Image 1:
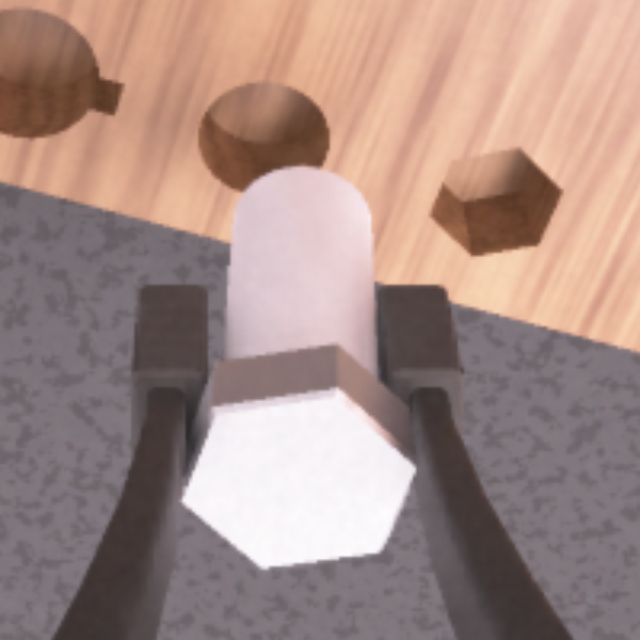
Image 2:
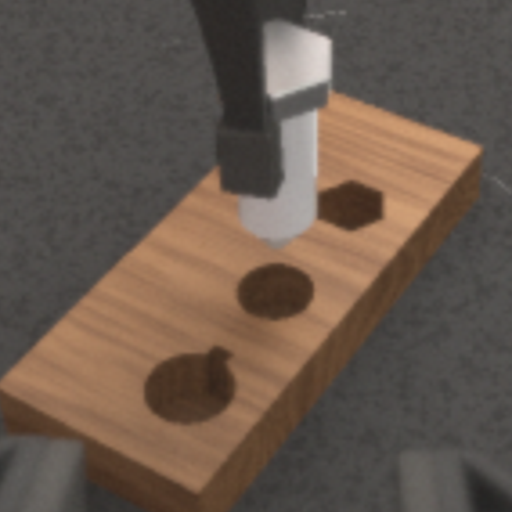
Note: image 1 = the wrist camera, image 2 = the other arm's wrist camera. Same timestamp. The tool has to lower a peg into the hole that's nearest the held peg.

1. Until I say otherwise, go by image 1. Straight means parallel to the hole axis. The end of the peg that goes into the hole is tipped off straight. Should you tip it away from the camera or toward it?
away
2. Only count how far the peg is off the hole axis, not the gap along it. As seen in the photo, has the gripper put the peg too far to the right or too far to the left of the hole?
It has put it too far to the right.
